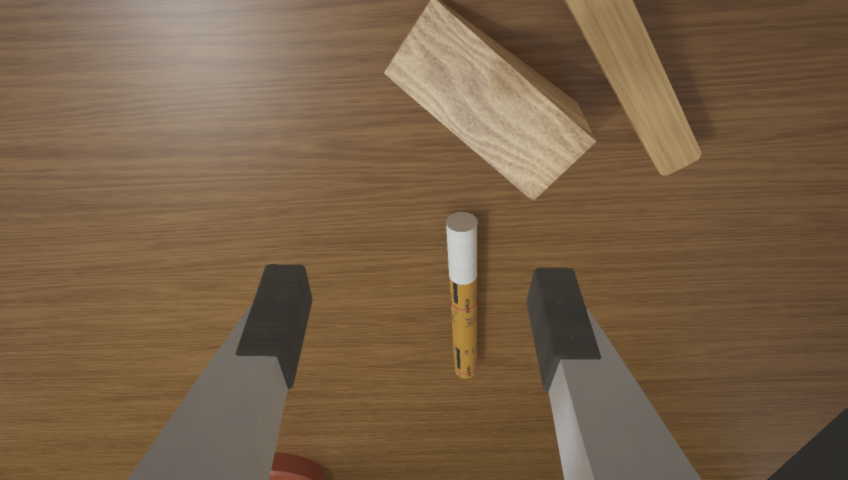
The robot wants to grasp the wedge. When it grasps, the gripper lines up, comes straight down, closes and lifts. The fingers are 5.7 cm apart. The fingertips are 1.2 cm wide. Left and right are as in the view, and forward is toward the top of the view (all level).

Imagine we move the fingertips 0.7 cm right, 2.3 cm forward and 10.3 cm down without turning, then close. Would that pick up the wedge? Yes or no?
No
